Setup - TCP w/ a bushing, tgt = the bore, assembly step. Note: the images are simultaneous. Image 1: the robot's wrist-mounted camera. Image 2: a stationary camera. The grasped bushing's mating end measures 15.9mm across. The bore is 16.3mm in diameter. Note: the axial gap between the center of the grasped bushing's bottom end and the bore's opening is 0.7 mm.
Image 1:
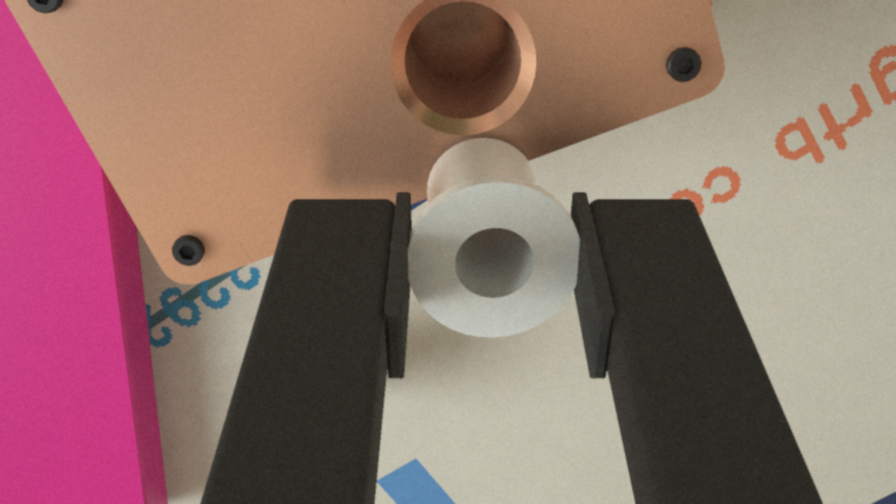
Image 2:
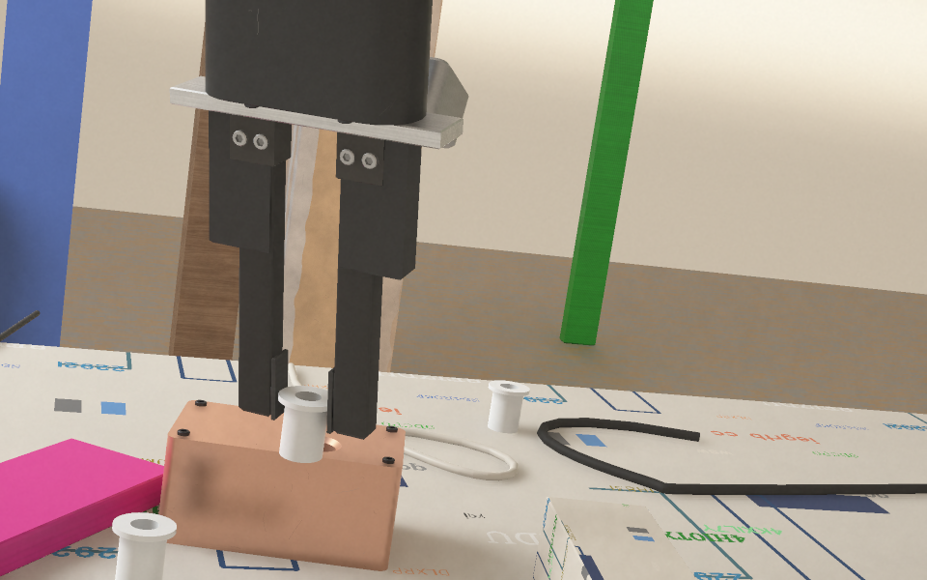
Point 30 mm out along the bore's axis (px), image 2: (325, 366)
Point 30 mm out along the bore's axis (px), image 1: (470, 123)
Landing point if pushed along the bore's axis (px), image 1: (481, 188)
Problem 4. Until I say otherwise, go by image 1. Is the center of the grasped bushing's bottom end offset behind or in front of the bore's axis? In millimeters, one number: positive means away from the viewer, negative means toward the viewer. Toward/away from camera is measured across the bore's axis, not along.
+18.2
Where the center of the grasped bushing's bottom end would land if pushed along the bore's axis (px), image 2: (300, 456)
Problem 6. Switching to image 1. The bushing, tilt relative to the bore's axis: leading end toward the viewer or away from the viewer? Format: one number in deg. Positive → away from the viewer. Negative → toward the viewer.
-4
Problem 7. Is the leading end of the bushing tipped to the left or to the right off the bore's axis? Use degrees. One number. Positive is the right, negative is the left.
-1
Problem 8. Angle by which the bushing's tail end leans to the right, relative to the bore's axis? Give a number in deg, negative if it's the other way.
+1
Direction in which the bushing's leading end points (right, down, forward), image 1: [-0.04, -0.47, 0.88]
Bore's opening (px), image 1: (463, 64)
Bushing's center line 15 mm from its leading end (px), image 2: (305, 416)
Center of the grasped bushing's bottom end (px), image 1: (481, 189)
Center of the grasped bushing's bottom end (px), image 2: (300, 454)
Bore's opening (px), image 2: (315, 442)
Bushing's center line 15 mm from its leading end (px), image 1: (489, 235)
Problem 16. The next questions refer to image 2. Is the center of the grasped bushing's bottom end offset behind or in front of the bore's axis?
In front
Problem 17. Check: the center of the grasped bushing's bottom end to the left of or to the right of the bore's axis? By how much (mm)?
Left, 4.7 mm
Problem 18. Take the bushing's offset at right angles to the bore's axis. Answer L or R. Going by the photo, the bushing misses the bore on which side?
L
